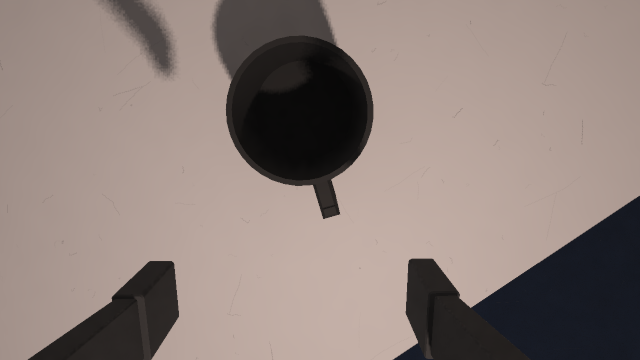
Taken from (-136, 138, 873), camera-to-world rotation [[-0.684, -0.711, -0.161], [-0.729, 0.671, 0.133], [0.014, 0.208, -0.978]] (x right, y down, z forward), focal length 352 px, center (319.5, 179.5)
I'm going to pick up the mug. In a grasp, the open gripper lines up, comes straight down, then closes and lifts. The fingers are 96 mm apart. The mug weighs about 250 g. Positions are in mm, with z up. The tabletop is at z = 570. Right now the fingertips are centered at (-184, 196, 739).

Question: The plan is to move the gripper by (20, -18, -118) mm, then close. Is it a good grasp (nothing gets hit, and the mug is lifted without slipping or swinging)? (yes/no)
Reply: yes

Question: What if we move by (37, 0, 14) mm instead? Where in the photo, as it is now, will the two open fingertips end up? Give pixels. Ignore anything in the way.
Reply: (86, 242) and (351, 240)

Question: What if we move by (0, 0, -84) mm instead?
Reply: (226, 223) and (373, 222)

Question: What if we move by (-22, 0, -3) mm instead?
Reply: (218, 320) and (438, 318)

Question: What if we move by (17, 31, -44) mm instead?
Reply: (145, 262) and (322, 261)
